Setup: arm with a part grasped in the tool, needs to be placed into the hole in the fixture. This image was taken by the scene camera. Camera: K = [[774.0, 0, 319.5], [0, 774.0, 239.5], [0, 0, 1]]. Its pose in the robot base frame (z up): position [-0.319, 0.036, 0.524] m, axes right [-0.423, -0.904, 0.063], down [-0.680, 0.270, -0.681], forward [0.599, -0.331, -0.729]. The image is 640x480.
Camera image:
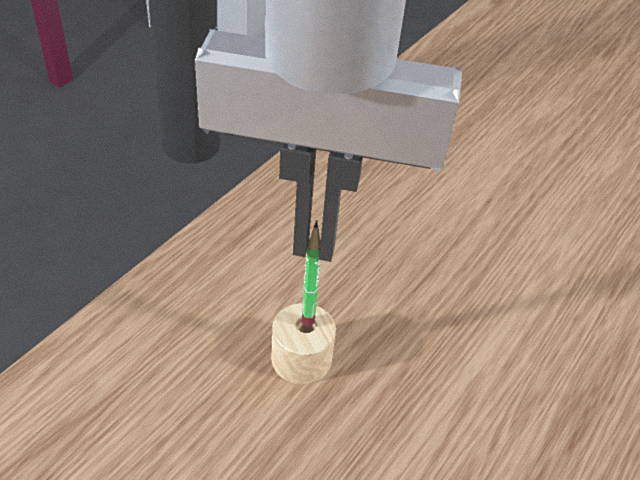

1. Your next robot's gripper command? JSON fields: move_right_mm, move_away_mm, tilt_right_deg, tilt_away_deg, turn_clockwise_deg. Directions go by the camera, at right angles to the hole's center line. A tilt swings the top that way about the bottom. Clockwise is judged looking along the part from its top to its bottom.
{"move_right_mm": -1.3, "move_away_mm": -1.4, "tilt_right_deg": 0, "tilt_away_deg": 0, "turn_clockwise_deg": 0}

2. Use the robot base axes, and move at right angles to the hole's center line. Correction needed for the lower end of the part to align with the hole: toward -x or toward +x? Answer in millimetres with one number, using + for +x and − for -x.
-0.7

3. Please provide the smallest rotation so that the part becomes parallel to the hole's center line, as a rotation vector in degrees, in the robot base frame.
[0, 0, 0]

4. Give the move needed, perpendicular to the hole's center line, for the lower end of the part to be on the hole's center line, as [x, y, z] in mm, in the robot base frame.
[-0.7, 1.8, 0.0]

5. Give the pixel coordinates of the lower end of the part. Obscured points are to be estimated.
(308, 321)

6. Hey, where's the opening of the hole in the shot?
(306, 324)

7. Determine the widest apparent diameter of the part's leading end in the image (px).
11 px

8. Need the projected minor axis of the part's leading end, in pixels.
9 px

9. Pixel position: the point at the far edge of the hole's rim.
(306, 317)

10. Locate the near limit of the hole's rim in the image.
(305, 332)

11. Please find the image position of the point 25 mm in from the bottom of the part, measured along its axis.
(309, 301)

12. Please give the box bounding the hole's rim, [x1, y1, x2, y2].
[296, 317, 315, 332]

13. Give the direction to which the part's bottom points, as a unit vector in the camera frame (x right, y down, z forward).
[-0.06, 0.68, 0.73]

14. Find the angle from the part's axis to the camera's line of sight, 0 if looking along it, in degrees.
37°

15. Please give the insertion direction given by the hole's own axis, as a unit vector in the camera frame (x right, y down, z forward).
[-0.06, 0.68, 0.73]

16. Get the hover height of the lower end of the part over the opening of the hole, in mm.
2.4 mm

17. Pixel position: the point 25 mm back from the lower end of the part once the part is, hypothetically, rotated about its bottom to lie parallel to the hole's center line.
(309, 301)

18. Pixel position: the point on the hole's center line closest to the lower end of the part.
(306, 322)

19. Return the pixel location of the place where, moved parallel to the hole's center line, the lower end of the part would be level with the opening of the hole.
(307, 323)
